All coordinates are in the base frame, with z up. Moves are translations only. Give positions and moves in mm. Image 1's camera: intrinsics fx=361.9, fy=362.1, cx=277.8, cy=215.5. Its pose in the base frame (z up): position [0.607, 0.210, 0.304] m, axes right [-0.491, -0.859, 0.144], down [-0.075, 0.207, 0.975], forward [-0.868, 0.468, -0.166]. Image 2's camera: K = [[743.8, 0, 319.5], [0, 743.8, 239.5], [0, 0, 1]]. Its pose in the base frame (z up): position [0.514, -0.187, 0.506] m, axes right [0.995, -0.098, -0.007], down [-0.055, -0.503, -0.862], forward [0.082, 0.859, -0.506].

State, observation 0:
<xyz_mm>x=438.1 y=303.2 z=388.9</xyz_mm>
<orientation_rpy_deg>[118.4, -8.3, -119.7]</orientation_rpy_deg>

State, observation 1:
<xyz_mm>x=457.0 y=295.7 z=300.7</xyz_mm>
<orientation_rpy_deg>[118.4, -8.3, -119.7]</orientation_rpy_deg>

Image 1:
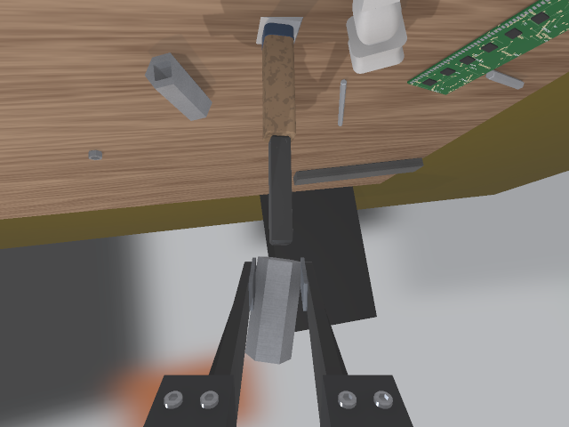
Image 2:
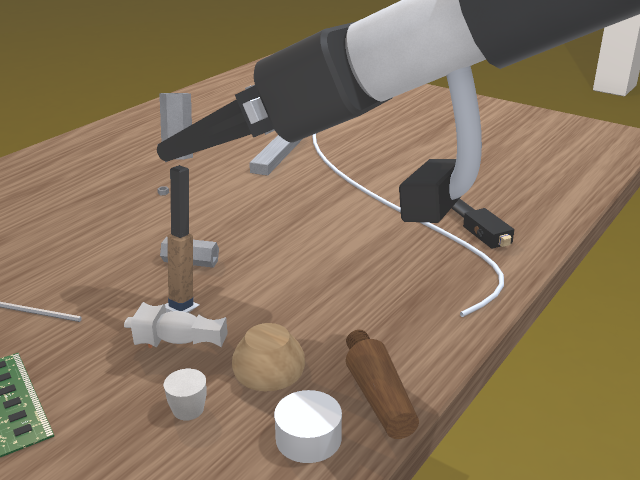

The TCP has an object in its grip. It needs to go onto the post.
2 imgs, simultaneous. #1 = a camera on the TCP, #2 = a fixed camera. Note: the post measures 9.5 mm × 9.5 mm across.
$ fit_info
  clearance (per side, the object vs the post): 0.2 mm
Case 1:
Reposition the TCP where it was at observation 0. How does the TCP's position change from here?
x=-18.9 y=7.5 z=88.2
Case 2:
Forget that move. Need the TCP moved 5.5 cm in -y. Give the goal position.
x=457.0 y=240.7 z=300.7
